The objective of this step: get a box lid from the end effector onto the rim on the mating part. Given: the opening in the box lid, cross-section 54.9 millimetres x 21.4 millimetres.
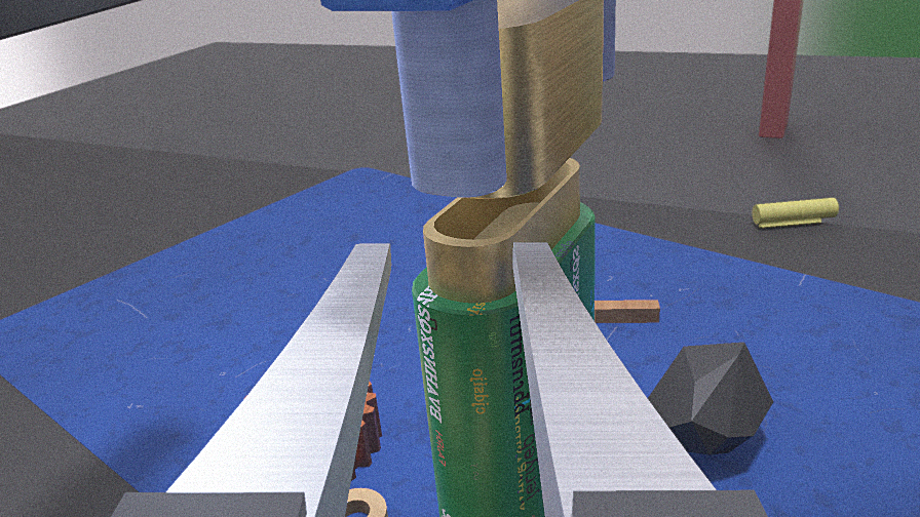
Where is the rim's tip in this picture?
[507, 194]
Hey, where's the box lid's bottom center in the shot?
[521, 147]
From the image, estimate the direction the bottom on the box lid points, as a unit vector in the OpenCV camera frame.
[0.07, 0.89, 0.45]
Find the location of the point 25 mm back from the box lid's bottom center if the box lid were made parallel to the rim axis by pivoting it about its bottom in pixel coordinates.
[516, 24]
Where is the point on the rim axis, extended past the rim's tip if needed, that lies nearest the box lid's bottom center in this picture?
[504, 144]
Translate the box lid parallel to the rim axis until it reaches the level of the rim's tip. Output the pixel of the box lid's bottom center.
[523, 198]
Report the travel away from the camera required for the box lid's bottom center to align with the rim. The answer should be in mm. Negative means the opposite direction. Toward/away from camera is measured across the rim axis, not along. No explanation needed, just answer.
+3.2
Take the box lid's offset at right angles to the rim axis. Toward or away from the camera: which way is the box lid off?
Toward the camera
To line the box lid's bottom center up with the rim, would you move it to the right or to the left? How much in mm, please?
Left, 3.5 mm
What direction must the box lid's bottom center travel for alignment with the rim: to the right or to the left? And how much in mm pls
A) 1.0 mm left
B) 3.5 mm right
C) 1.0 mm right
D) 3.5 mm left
D
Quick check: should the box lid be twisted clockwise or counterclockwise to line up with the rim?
clockwise
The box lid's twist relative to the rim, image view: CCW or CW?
CCW
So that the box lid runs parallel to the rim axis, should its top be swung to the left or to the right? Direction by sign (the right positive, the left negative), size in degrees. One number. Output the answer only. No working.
0
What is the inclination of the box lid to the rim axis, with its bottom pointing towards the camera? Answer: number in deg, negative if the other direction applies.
+1
